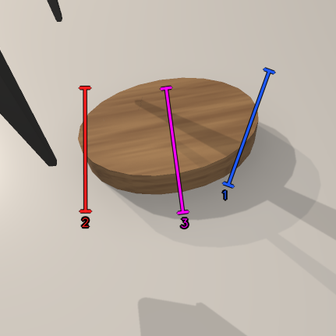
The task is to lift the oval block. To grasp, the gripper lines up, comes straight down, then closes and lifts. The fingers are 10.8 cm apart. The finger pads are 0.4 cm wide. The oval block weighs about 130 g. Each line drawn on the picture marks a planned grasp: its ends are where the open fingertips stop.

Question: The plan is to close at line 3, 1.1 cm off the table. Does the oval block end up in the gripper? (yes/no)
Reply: yes
